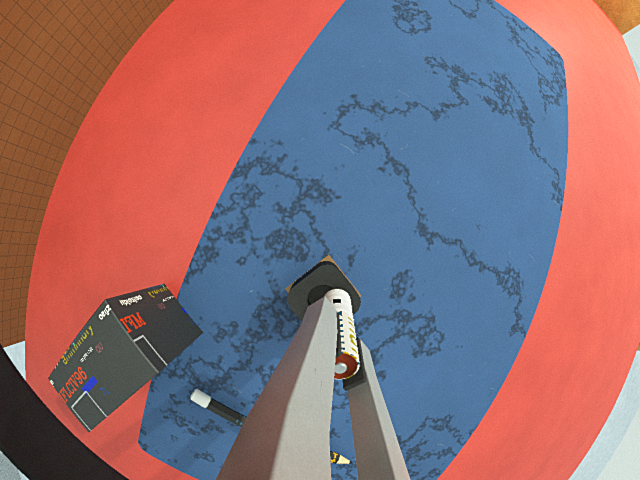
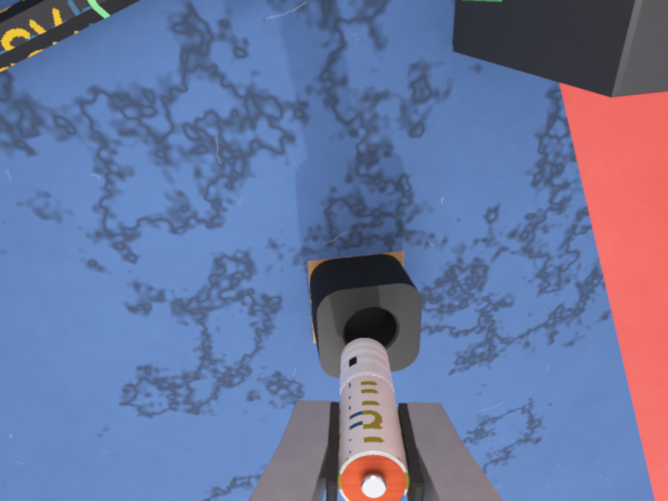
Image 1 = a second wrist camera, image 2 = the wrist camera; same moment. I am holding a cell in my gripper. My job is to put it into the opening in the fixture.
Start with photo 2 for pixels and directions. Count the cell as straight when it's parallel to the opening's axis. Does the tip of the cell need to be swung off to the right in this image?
No.

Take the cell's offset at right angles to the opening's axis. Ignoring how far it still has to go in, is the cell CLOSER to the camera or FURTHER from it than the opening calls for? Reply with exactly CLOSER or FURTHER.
FURTHER

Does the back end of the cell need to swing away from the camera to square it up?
Yes

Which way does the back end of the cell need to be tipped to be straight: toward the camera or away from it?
The back end needs to be tipped away from the camera.

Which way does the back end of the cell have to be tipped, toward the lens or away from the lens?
Away from the lens

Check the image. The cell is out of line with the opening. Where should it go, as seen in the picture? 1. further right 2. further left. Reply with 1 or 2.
1

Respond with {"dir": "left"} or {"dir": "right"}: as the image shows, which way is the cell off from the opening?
{"dir": "left"}
